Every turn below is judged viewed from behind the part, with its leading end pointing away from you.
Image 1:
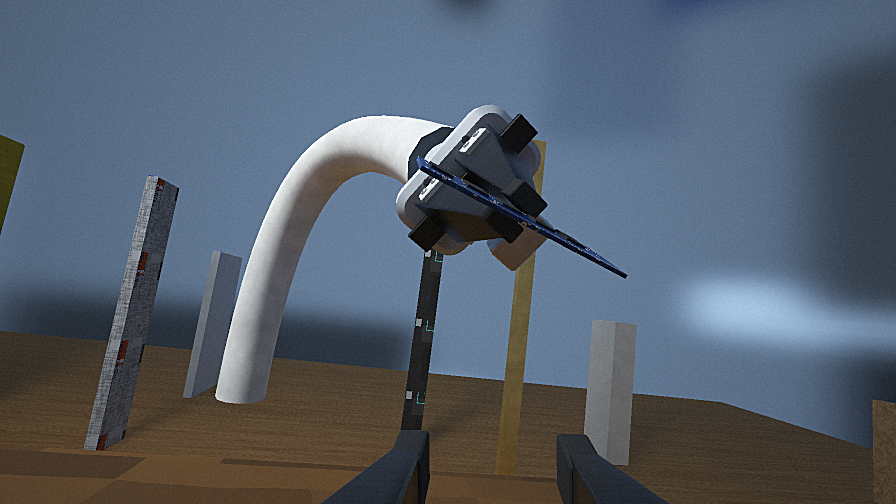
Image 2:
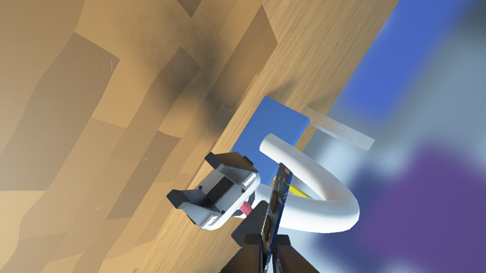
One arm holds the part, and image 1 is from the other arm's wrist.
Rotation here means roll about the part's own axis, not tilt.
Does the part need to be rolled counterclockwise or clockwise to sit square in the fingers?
Counterclockwise
